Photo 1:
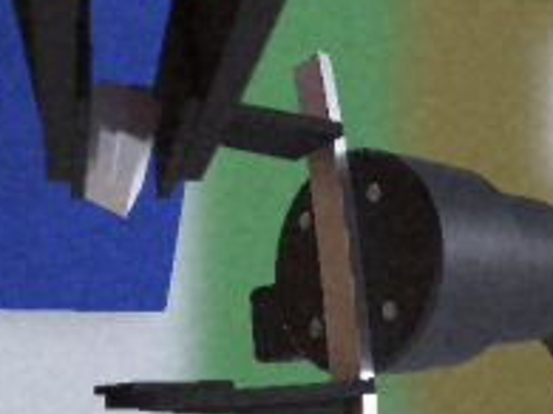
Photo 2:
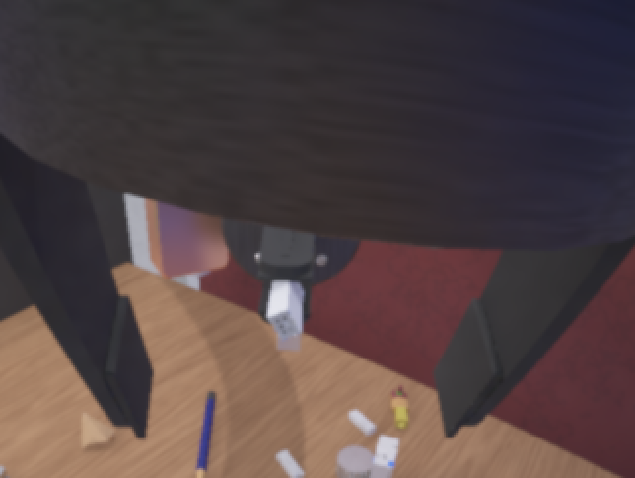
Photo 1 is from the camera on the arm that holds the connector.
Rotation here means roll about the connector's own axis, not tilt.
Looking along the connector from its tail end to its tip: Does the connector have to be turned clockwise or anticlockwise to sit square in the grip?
anticlockwise
